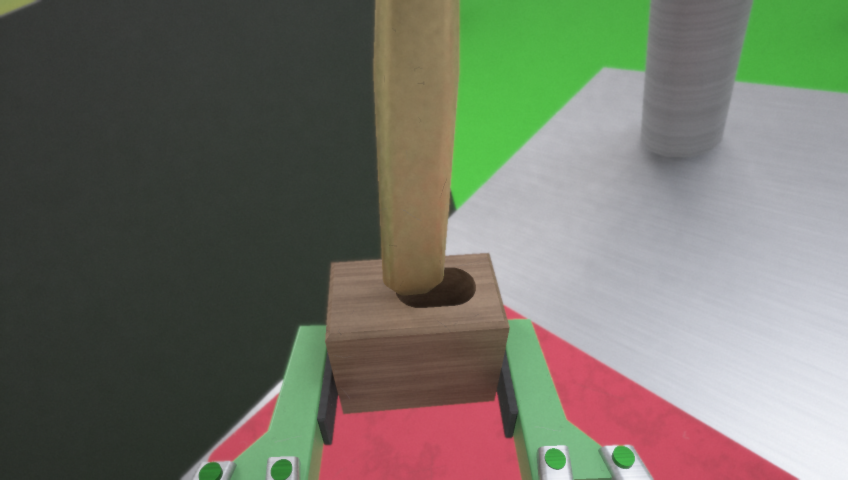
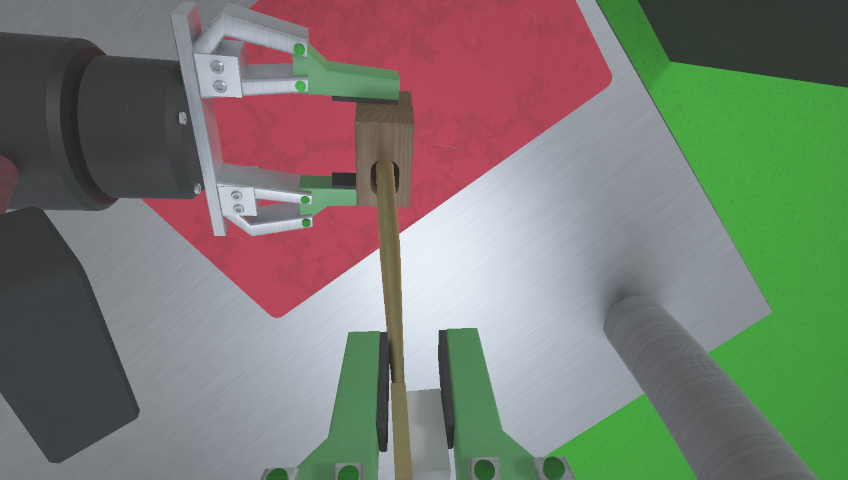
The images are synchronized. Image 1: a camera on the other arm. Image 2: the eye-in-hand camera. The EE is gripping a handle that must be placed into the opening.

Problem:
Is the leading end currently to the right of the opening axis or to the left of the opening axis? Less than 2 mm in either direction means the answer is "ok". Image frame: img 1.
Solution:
left
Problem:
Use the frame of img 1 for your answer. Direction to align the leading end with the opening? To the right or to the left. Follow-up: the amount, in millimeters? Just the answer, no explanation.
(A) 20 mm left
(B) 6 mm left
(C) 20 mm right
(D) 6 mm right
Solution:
D
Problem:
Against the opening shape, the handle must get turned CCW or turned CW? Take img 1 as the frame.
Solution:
CW
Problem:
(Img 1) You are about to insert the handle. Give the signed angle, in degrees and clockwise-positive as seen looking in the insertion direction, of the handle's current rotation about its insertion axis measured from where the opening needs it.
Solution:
-4°
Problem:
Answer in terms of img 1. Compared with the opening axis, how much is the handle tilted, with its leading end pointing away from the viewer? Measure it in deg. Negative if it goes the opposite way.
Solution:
-2
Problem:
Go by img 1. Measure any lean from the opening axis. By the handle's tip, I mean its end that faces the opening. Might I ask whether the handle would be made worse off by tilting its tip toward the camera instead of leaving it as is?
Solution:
Yes
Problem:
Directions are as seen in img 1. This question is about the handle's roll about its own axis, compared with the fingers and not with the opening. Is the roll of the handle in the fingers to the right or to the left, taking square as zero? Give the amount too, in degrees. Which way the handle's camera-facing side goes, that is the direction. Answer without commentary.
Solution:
0°
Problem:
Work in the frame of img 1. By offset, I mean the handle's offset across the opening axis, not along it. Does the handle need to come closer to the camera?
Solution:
No.
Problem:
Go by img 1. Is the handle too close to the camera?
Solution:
Yes.
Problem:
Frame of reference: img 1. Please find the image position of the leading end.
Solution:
x=413, y=287
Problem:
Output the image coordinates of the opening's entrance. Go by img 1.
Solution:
x=435, y=286
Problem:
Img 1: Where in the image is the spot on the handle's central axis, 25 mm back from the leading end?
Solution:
x=414, y=209
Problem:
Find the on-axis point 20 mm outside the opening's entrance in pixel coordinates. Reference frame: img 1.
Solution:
x=437, y=228
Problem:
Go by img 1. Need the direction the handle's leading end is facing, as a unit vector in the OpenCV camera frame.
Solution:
[-0.03, 0.75, 0.66]
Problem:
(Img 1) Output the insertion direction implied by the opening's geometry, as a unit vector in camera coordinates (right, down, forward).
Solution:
[0.00, 0.73, 0.68]
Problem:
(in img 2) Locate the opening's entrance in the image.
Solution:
x=384, y=179
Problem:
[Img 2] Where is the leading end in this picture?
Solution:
x=384, y=168
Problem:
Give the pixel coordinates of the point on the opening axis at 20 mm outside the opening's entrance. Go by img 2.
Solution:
x=385, y=204
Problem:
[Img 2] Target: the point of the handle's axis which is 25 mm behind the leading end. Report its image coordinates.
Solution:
x=386, y=201
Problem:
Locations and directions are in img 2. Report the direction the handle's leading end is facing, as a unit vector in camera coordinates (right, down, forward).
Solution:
[-0.10, -0.66, 0.74]
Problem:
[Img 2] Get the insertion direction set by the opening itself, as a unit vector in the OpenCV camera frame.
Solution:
[-0.07, -0.64, 0.77]
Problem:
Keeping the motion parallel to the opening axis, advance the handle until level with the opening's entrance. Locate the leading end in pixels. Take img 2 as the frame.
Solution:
x=384, y=168
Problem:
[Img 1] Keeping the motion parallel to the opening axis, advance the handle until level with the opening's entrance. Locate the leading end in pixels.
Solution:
x=413, y=288
